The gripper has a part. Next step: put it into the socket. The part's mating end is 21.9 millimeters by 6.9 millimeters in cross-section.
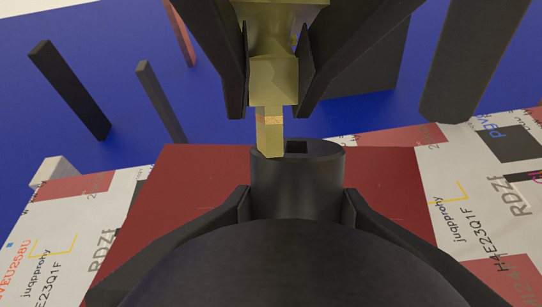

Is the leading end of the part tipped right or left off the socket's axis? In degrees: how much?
1.8° right
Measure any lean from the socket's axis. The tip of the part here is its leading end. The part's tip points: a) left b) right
b
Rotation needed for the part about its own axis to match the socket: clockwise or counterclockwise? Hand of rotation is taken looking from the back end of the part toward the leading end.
clockwise
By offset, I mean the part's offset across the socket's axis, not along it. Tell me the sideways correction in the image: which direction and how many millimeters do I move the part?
Right, 12.3 mm
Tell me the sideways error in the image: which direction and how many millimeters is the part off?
Left, 12.3 mm
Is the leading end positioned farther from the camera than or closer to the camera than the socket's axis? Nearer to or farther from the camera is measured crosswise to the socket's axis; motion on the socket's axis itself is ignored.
closer
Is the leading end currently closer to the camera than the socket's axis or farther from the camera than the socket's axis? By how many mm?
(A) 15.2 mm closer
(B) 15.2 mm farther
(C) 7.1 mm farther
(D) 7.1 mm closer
A
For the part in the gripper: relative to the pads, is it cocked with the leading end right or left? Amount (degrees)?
1.7° right
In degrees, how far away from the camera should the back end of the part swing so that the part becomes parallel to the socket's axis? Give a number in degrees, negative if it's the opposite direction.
-3.5
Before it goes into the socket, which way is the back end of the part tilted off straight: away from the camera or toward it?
The back end is tilted 3.5° away from the camera.
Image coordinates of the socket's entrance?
[296, 146]
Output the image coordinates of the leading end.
[269, 152]
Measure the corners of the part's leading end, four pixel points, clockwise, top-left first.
[257, 149], [271, 148], [282, 156], [266, 158]
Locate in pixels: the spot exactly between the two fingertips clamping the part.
[267, 97]
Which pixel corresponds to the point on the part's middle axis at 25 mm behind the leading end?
[267, 92]
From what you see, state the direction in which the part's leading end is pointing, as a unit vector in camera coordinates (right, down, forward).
[0.03, 0.98, 0.20]
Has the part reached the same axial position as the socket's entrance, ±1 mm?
yes
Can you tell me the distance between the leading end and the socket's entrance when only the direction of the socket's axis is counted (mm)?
0.9
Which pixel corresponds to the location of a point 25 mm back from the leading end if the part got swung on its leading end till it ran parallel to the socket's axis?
[268, 92]
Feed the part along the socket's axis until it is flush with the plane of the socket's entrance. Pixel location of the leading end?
[269, 154]
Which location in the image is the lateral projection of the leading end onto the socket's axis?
[296, 144]
